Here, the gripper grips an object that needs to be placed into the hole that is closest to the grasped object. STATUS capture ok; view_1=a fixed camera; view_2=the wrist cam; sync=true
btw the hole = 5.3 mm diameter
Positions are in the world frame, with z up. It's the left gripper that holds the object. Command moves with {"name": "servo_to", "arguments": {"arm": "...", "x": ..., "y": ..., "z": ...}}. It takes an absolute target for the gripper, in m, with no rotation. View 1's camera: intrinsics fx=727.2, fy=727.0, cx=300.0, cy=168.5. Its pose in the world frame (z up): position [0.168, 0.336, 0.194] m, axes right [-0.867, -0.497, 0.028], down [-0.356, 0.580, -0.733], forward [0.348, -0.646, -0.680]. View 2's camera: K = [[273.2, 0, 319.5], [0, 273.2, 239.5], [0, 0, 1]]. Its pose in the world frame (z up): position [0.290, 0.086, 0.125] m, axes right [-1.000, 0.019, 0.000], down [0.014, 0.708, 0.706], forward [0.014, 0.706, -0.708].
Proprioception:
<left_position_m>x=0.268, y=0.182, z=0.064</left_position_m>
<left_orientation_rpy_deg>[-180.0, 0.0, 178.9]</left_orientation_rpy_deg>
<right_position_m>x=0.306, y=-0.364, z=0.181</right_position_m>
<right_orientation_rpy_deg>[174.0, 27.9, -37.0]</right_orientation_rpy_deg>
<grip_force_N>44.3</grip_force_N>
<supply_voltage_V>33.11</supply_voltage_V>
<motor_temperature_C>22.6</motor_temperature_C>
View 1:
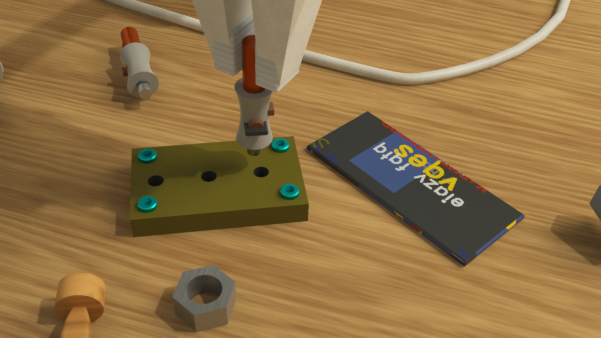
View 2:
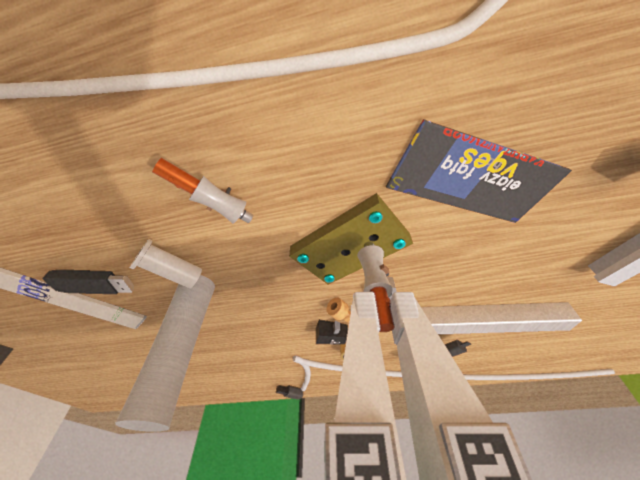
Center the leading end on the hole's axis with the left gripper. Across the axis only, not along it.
{"name": "servo_to", "arguments": {"arm": "left", "x": 0.264, "y": 0.184, "z": 0.064}}
